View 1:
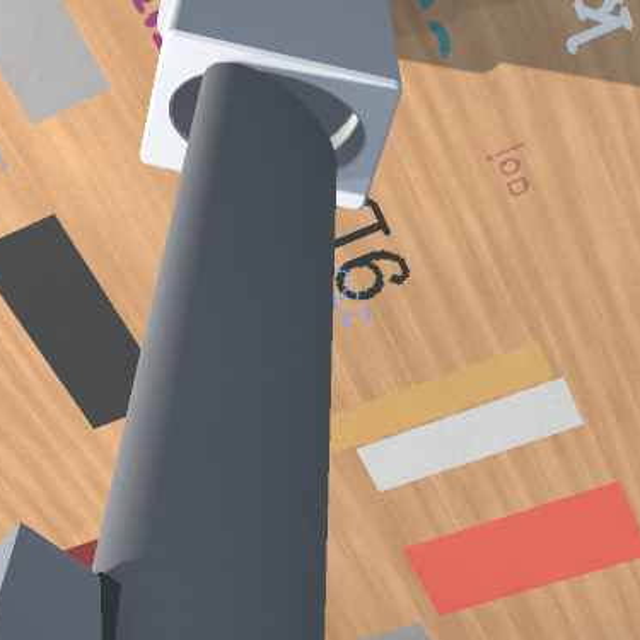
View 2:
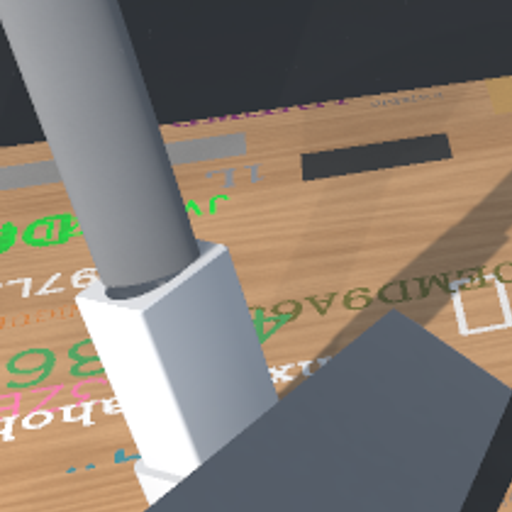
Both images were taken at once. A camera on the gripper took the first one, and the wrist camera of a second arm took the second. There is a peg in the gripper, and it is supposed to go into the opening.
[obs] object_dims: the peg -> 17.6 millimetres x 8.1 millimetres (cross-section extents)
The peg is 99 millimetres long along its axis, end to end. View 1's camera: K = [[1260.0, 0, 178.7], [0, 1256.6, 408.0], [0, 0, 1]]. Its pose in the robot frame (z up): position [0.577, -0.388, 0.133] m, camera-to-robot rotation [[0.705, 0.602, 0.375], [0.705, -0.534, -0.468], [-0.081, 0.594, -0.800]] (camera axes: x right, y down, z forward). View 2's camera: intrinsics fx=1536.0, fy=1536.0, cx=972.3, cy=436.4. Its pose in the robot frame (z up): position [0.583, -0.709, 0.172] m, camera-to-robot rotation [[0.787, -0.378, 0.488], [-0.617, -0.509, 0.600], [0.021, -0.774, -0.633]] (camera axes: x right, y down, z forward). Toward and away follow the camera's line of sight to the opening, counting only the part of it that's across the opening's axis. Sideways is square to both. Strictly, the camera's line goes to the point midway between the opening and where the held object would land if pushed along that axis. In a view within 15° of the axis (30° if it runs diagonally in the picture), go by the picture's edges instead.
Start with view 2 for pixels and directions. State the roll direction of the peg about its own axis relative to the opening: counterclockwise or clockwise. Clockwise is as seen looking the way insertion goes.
clockwise

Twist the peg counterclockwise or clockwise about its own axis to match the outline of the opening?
counterclockwise

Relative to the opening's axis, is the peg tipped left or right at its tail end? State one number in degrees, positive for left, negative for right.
-1

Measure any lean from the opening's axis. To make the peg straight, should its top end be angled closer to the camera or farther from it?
It should be angled farther from the camera.

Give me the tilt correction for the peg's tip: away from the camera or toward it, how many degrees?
Toward the camera, 3°
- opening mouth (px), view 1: [267, 125]
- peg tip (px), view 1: [270, 125]
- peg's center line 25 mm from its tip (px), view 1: [255, 255]
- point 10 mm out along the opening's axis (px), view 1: [265, 168]
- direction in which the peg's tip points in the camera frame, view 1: [0.11, -0.62, 0.77]
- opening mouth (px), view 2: [152, 270]
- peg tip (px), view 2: [151, 267]
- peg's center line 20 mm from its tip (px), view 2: [119, 175]
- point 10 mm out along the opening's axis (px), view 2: [135, 224]
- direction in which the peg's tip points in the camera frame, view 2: [-0.06, 0.75, 0.66]
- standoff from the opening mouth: 0 mm
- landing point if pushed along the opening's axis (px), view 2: [152, 269]
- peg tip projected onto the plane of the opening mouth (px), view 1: [270, 124]
